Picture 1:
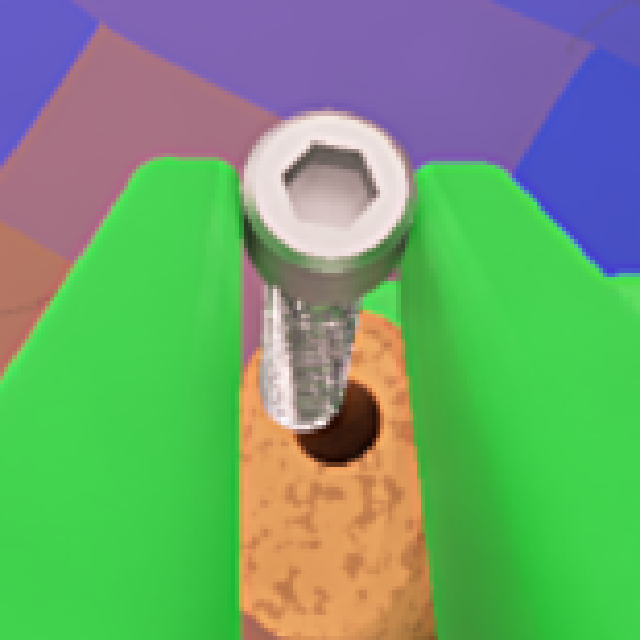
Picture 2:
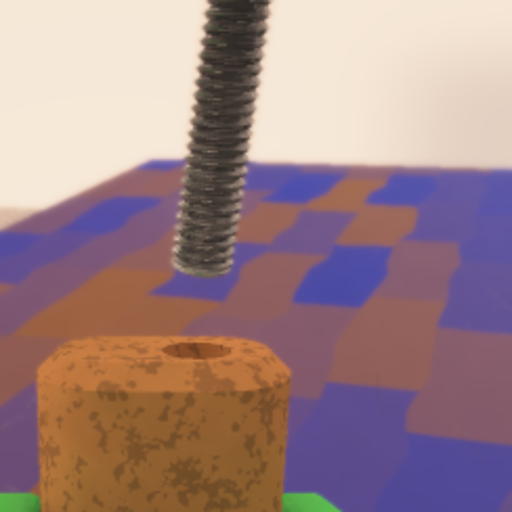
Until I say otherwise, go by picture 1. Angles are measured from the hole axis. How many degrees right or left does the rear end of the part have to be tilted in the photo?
12.4° left.

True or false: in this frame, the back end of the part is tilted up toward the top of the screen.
True

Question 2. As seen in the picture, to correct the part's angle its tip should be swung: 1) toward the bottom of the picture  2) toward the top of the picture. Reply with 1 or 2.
2

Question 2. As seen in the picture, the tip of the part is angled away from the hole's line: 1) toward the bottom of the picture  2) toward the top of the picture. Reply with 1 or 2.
1

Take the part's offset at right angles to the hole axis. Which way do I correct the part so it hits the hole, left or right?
right

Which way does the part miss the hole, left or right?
left
